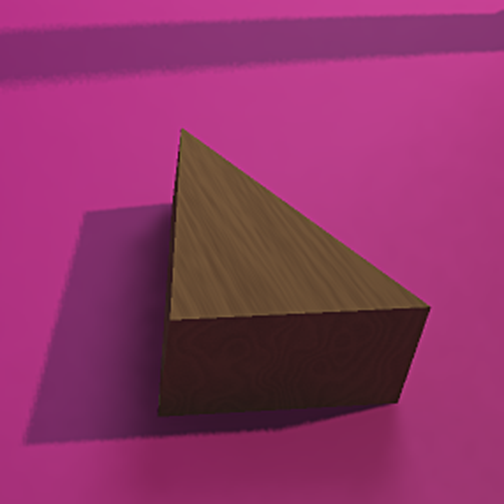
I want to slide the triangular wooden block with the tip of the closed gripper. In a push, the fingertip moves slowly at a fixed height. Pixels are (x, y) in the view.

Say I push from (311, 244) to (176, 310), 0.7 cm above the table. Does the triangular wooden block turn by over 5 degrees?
Yes
